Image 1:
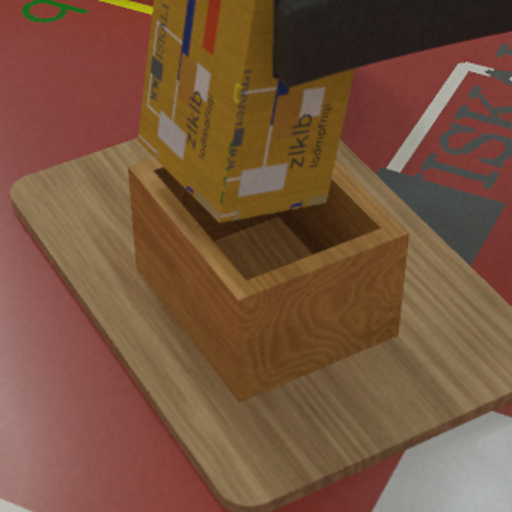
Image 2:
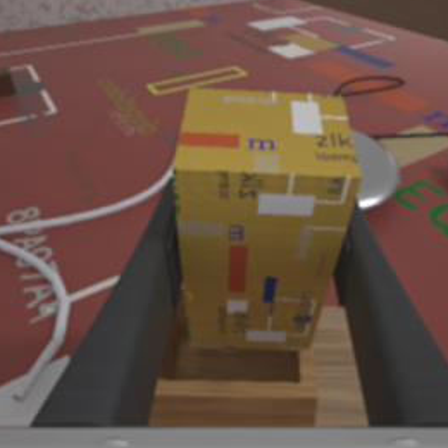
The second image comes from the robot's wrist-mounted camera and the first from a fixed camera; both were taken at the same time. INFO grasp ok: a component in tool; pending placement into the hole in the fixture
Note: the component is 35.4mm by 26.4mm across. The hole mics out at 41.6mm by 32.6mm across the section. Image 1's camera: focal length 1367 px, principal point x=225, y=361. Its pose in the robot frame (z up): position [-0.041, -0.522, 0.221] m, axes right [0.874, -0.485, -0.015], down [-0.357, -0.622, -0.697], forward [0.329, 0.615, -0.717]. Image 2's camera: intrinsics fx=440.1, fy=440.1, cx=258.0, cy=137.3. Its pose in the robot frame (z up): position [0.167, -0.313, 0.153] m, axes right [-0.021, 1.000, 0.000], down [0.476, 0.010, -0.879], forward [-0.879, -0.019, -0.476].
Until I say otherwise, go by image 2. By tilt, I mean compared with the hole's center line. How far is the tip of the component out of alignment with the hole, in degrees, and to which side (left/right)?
3 degrees, left

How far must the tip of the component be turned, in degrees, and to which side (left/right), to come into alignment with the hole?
3 degrees, right

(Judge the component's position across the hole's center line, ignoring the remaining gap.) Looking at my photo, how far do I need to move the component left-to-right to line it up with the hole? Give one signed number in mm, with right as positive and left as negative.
-6 mm

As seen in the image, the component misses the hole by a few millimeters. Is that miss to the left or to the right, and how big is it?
To the right, 6 mm

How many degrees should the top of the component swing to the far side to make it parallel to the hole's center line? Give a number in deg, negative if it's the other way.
12

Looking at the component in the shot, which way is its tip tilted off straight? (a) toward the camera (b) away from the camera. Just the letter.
b

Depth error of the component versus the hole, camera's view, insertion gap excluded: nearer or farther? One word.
farther

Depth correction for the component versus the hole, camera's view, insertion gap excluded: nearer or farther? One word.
nearer
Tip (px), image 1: x=230, y=171
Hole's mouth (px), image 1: x=264, y=198
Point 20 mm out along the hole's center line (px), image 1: x=264, y=122
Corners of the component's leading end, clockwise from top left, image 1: x=137, y=141, x=240, y=126, x=326, y=203, x=219, y=223
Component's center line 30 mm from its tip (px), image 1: x=251, y=41
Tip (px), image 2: x=250, y=307
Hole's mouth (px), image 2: x=231, y=331
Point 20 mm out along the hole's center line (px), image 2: x=229, y=285
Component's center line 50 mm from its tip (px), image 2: x=260, y=203
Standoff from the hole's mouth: 5 mm
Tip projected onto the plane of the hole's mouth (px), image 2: x=250, y=318
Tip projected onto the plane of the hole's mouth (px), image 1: x=230, y=191

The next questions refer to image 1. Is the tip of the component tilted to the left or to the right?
The tip is tilted to the left.

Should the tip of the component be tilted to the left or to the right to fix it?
The tip should be tilted to the right.

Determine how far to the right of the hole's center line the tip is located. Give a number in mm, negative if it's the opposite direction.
-7

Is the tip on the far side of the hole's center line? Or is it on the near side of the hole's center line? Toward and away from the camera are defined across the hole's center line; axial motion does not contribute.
Far side
